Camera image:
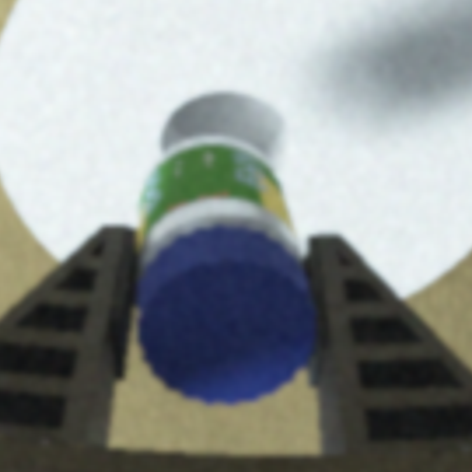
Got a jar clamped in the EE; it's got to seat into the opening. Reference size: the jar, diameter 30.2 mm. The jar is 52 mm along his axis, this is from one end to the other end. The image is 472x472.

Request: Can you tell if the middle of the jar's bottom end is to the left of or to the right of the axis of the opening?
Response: Left

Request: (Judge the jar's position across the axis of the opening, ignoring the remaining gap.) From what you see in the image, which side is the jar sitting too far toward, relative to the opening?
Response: The left

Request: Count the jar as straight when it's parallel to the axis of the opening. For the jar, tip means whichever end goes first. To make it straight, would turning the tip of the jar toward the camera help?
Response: Yes

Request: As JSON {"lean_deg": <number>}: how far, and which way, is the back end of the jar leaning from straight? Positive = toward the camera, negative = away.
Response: {"lean_deg": 15}

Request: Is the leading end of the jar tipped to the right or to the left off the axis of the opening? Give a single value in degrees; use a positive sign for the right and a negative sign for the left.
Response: -4

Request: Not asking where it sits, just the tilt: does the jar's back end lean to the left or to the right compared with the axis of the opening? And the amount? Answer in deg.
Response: Right, 4°

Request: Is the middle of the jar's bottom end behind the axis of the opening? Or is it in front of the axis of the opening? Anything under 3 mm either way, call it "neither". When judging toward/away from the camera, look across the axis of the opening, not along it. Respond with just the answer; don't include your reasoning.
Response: In front

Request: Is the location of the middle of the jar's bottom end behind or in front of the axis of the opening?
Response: In front

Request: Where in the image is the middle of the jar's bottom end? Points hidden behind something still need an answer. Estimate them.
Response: (210, 198)

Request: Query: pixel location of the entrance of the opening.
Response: (226, 146)

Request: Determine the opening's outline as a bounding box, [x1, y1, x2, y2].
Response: [159, 91, 293, 197]

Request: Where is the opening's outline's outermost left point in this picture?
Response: (159, 143)

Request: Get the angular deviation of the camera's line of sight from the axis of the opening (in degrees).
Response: 37°

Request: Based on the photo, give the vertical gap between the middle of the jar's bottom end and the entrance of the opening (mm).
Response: 25 mm

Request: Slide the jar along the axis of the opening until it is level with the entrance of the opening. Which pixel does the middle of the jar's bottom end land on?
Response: (214, 131)

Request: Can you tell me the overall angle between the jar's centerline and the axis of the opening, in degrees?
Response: 16°
